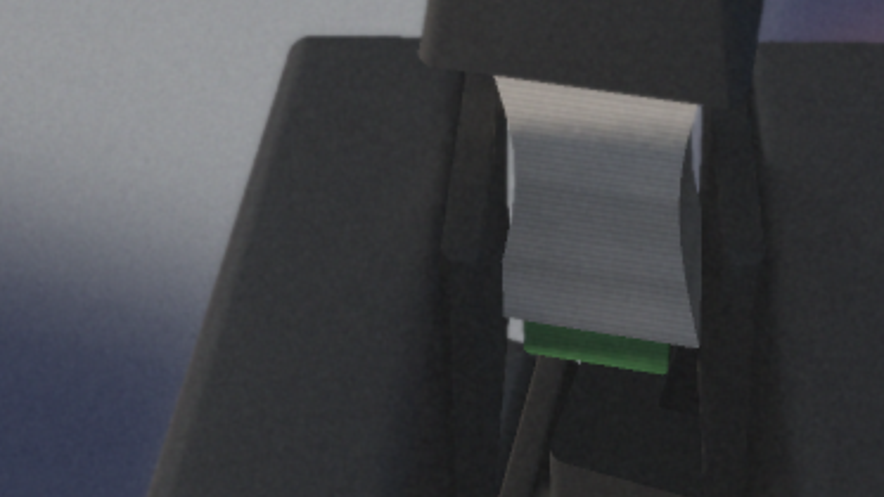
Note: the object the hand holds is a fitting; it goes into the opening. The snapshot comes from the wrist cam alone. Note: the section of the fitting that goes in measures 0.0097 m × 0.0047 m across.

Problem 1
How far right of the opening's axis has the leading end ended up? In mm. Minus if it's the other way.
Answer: -9.5
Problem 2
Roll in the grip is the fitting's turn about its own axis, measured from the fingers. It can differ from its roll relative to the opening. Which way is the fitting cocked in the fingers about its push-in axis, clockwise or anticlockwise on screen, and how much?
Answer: clockwise, 9.6°
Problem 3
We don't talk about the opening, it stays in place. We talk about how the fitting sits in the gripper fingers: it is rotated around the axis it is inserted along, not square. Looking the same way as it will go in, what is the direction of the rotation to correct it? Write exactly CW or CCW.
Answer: CCW
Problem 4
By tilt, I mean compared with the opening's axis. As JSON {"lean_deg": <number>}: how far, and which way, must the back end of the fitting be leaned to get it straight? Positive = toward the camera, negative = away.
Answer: {"lean_deg": -2.1}
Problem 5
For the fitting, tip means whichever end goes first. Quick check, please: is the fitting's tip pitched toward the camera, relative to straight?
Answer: No
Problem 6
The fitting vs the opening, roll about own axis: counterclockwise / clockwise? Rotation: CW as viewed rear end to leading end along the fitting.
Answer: counterclockwise
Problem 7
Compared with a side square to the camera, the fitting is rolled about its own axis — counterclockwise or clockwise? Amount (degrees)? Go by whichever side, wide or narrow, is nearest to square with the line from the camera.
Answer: clockwise, 9.6 degrees
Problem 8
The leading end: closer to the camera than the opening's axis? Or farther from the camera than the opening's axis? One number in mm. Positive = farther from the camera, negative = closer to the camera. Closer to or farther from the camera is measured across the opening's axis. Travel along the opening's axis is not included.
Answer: +1.8
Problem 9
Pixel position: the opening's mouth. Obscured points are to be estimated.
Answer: [739, 395]
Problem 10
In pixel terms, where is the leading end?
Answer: [601, 335]
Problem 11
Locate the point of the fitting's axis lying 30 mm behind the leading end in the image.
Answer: [605, 38]
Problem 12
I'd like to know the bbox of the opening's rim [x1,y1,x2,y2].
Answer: [657, 346, 820, 445]
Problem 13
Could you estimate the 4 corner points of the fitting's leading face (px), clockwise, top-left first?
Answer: [541, 297], [674, 318], [664, 374], [527, 352]
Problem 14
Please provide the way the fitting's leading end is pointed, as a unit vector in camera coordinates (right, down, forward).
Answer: [0.00, 0.66, 0.75]
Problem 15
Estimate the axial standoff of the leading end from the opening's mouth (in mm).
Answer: 3.3 mm
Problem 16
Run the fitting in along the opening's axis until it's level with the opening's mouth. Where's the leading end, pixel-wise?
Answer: [601, 363]
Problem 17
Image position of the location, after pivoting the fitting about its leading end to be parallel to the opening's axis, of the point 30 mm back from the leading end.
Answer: [605, 23]
